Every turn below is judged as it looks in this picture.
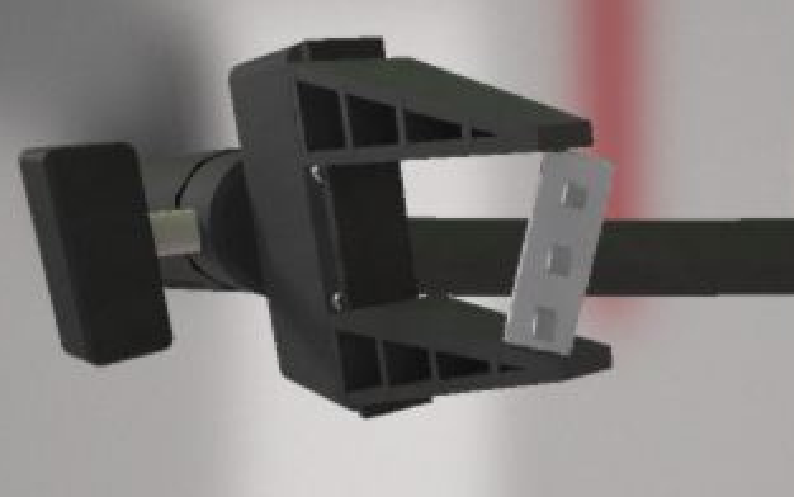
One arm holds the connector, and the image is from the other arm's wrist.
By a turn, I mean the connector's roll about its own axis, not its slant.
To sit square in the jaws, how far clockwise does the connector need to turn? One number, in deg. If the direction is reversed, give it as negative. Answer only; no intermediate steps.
-19

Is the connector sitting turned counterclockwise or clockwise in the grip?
Clockwise
